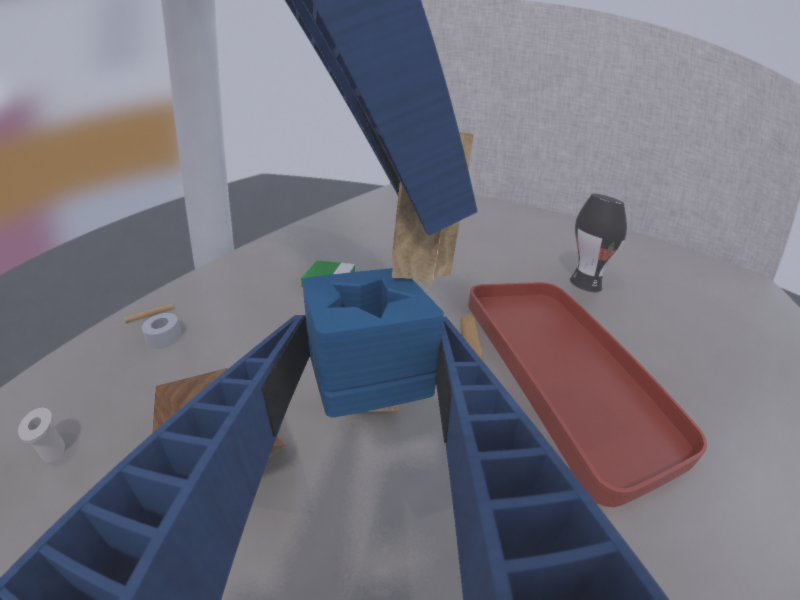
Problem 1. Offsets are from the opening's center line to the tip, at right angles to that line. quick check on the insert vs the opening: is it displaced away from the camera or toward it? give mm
away from the camera, 14 mm
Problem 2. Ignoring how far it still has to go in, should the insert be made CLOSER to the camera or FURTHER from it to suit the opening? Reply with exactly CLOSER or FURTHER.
CLOSER
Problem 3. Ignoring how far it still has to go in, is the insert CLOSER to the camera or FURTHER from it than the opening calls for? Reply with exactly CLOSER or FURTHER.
FURTHER
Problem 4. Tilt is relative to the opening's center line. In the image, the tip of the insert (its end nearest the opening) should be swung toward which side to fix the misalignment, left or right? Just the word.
right
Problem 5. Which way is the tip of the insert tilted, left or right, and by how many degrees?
Left, 4 degrees
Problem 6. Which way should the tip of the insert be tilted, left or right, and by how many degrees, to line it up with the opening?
Right, 4 degrees
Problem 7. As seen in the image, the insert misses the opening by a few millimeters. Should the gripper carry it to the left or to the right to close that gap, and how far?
To the left, 14 mm
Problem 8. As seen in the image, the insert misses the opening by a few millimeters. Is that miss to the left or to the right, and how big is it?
To the right, 14 mm
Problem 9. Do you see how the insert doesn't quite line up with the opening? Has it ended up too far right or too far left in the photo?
It's ended up too far right.
